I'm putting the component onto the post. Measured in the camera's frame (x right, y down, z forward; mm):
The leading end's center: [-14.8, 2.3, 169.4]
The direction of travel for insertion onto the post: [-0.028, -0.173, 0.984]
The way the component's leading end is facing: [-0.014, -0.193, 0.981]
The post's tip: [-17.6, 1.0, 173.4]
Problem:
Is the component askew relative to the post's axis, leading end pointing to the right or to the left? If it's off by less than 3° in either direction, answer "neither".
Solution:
neither
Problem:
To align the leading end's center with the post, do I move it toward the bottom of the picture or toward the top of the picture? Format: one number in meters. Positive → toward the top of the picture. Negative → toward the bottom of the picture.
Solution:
0.0005
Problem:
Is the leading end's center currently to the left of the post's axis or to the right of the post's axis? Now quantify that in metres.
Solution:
0.0027 m right
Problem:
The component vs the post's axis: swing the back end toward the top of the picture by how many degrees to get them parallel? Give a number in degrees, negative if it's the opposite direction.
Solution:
1
